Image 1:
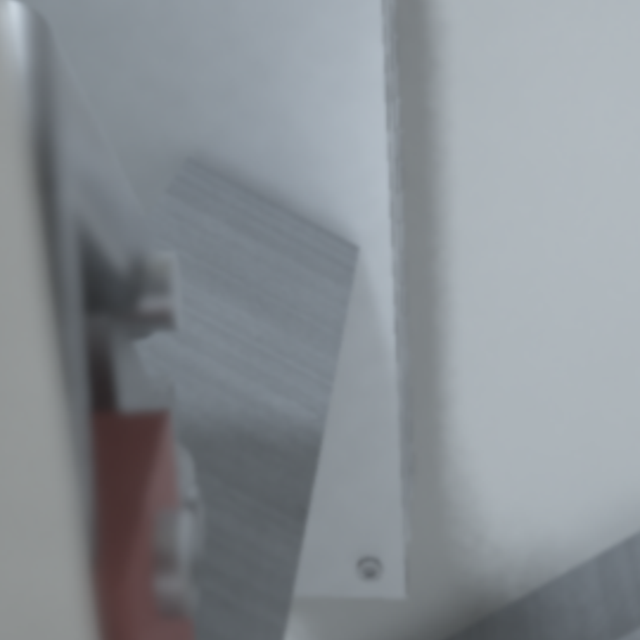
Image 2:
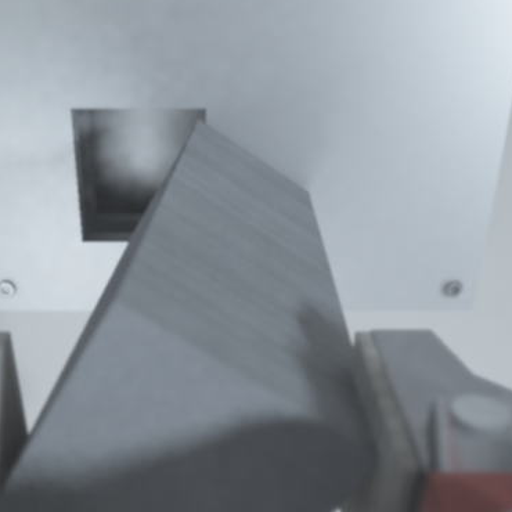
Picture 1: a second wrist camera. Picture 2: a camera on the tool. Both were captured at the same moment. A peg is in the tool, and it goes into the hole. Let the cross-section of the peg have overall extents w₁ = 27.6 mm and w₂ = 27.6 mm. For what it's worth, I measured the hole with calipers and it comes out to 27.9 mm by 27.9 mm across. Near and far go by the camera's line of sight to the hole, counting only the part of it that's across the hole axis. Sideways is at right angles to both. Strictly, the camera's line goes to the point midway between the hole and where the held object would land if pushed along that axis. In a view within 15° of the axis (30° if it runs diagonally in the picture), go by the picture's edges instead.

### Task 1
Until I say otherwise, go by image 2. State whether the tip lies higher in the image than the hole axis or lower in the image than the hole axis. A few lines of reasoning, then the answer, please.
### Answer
Tip at (219, 212), hole at (141, 178)
Gap along the axis ≈ 1.2 mm
Pushed straight in, it lands at (219, 210)
Its miss has a component of 32.2 px down in the image
Scale that way ≈ 4.68 px/mm
Offset = 32.2 / 4.68 = 6.9 mm
Answer: lower

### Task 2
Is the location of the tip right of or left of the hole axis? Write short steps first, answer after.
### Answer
Tip at (219, 212), hole at (141, 178)
Gap along the axis ≈ 1.2 mm
Pushed straight in, it lands at (219, 210)
Its miss has a component of 77.7 px right
Scale that way ≈ 4.61 px/mm
Offset = 77.7 / 4.61 = 16.9 mm
Answer: right

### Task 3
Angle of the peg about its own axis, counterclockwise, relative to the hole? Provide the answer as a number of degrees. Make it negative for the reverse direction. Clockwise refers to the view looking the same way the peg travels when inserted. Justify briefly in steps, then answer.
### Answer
Across its tip, its midline runs from (165, 177) to (272, 245)
Matched to the hole, that would run from (156, 211) to (283, 212)
So it's rolled about 32° clockwise
Answer: -32

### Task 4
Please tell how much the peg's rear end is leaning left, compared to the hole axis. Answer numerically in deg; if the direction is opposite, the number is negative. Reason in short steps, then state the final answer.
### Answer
Tip at (219, 212)
50 mm back along its center line: (206, 293)
If it were straight, that would be at (224, 292)
The difference has a component of 17.8 px left
At about 6.36 px/mm, that's 17.8 / 6.36 = 2.8 mm
Its rear end leans asin(2.8 / 50) = 3° that way, so its tip points right
Answer: 3

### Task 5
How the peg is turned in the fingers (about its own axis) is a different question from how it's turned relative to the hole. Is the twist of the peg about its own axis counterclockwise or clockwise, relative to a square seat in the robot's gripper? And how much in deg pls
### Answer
clockwise, 32°

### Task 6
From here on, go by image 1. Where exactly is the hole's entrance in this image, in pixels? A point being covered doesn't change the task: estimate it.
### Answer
(198, 382)

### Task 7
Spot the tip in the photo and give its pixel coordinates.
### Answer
(231, 279)

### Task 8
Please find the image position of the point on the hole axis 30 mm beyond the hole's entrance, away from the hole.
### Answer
(153, 473)

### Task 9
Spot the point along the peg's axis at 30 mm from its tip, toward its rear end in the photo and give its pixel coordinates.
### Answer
(193, 369)

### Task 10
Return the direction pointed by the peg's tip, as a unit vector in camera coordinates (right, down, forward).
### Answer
[0.16, -0.39, 0.91]

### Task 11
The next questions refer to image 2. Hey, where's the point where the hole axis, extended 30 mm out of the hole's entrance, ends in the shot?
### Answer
(128, 214)

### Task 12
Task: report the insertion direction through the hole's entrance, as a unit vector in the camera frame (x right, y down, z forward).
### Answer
[0.00, -0.48, 0.88]

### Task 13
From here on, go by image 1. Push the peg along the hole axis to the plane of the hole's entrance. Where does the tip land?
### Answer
(233, 276)

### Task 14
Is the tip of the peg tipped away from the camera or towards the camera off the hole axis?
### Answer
towards
